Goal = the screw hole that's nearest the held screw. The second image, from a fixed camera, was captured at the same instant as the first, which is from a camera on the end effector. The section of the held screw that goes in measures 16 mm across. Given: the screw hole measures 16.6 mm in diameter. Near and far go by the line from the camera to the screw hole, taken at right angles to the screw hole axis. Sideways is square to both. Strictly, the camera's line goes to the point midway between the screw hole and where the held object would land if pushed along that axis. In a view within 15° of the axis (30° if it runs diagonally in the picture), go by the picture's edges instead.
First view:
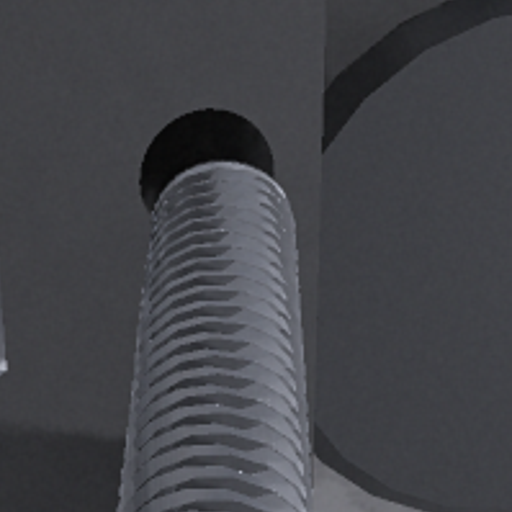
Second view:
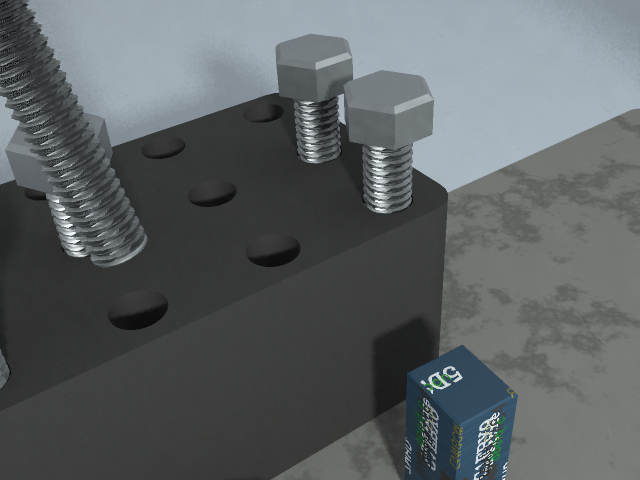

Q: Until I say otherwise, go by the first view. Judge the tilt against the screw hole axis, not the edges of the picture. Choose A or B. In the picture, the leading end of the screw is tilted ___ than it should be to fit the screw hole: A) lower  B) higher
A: B

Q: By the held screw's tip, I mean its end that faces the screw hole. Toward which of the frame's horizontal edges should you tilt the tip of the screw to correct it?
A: Toward the bottom edge

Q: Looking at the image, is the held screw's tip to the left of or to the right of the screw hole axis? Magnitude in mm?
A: left, 2 mm

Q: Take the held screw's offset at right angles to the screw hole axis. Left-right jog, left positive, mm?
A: -2 mm

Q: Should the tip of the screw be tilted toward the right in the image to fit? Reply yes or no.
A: no

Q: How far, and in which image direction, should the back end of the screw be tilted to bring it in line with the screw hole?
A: 11° to the right
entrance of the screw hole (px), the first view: [207, 177]
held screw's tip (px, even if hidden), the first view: [222, 224]
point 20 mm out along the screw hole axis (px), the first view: [241, 226]
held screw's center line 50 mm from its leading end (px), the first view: [216, 491]
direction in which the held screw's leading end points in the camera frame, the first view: [0.07, -0.60, 0.80]
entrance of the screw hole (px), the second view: [138, 309]
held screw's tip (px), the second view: [121, 250]
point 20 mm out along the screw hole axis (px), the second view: [122, 252]
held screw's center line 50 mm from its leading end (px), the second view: [28, 75]
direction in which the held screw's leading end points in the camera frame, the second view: [0.29, 0.81, 0.50]
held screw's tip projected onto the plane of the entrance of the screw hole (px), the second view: [135, 305]
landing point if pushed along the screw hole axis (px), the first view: [190, 178]

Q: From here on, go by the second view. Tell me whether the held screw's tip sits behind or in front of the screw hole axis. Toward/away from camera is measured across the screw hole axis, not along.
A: behind

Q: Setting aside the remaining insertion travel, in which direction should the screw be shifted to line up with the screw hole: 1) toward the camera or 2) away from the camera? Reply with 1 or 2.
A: 1

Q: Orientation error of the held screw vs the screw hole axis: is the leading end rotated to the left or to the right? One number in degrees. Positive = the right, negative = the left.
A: 11
